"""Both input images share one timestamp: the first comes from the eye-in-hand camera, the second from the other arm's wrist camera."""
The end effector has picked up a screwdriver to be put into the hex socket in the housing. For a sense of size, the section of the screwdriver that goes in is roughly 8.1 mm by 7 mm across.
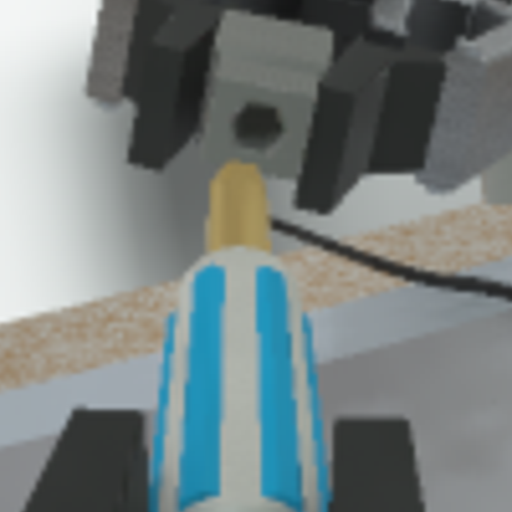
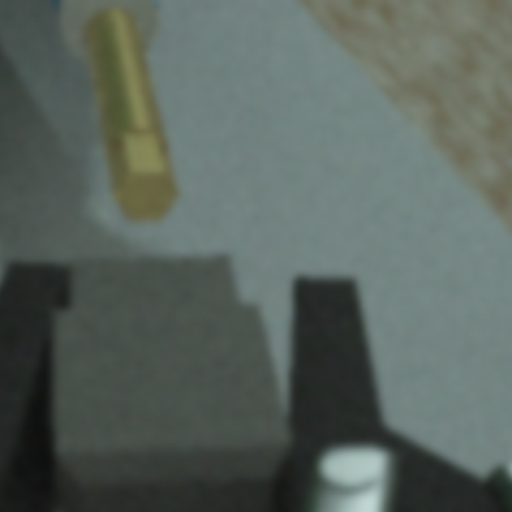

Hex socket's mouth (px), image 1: (257, 129)
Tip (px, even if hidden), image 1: (238, 185)
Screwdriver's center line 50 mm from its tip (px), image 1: (238, 307)
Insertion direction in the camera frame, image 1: [0.06, -0.27, 0.96]
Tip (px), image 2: (146, 198)
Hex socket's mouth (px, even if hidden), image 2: (150, 316)
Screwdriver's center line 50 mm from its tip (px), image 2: (109, 23)
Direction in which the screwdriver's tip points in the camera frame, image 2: [0.18, 0.41, -0.89]
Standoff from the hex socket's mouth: 27 mm
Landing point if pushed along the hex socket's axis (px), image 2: (160, 315)
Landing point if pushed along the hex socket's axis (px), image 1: (250, 127)
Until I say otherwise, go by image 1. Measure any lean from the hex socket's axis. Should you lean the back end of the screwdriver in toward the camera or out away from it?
away
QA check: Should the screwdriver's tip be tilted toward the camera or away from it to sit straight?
The tip should be tilted 4° toward the camera.
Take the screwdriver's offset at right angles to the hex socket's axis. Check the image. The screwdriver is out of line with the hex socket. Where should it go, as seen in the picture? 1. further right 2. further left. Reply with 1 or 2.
1
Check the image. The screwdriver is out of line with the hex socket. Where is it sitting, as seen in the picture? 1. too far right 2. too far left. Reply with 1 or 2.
2
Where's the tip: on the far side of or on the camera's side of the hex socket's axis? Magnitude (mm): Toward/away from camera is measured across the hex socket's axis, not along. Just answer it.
0 mm
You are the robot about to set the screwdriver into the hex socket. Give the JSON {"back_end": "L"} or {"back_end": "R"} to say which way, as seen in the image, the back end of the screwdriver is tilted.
{"back_end": "R"}
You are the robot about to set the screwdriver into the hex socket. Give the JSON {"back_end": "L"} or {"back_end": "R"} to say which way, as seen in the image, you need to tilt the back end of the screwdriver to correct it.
{"back_end": "L"}
